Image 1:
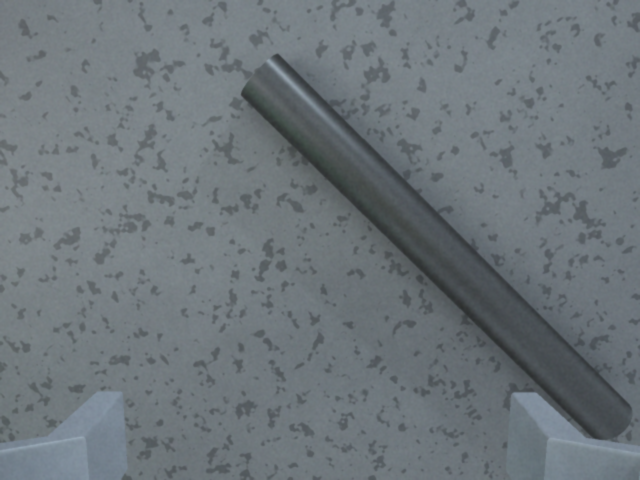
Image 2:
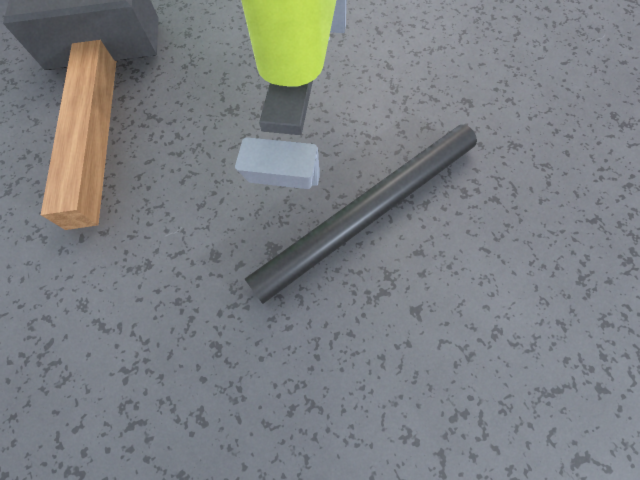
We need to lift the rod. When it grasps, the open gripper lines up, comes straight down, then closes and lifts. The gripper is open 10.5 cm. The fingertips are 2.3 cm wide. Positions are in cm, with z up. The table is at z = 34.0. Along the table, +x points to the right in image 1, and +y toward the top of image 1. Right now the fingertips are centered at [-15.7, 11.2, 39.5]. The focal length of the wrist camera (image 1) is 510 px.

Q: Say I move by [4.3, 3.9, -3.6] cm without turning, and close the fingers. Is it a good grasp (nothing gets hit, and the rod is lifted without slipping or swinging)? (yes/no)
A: no

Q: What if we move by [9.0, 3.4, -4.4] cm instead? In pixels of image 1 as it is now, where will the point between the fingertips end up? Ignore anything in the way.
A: [576, 274]
